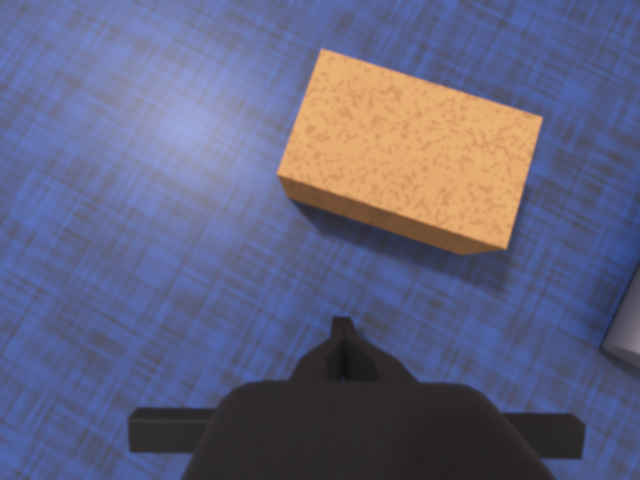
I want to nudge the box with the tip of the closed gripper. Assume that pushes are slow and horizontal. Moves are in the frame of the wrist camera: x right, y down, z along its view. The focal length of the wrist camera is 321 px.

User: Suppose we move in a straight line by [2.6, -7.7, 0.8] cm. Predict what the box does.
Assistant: It slides along with almost no turn.
